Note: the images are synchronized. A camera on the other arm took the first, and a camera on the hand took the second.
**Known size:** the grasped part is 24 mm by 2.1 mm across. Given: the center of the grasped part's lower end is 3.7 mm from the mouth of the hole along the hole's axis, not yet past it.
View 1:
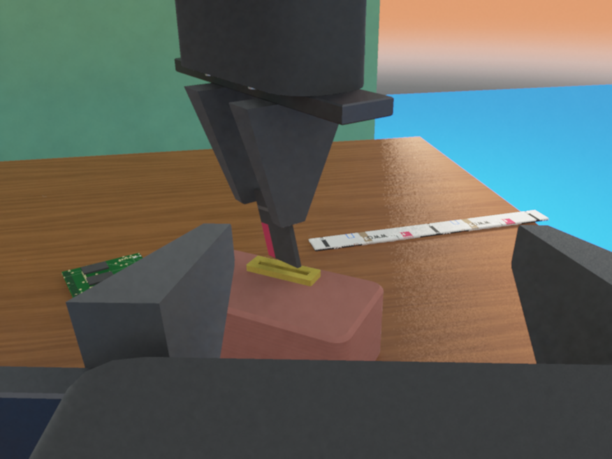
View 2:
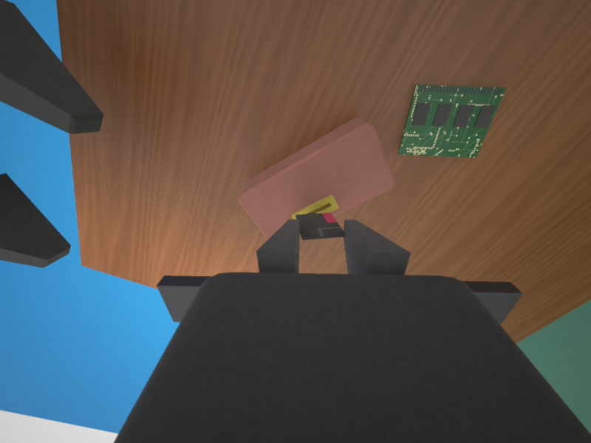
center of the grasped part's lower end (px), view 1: (284, 261)
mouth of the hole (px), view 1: (283, 267)
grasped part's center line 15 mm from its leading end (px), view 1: (277, 229)
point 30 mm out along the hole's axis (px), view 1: (281, 204)
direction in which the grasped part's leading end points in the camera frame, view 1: [0.19, 0.92, 0.34]
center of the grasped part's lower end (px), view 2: (313, 214)
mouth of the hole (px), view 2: (314, 212)
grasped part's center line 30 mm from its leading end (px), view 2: (323, 235)
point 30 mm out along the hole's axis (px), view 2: (316, 236)
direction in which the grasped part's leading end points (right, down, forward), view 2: [-0.12, -0.41, 0.91]
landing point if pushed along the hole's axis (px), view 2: (312, 212)
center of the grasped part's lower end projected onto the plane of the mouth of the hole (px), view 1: (284, 268)

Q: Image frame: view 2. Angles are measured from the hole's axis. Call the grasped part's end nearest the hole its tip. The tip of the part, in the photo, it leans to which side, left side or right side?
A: left

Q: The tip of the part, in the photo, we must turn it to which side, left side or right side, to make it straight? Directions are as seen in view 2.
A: right

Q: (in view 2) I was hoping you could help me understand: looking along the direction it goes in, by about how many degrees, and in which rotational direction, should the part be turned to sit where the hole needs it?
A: 29° counterclockwise

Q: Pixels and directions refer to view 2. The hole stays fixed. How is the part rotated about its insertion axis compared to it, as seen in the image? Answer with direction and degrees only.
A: clockwise 29 degrees

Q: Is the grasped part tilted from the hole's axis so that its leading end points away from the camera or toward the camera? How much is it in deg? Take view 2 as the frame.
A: away, 5°

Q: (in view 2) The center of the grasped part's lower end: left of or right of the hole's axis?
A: left

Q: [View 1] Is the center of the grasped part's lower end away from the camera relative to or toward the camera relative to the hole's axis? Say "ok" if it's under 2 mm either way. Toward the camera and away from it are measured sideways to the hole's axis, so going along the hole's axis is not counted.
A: ok

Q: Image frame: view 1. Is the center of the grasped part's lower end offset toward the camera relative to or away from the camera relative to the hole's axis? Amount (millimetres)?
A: toward, 0.9 mm
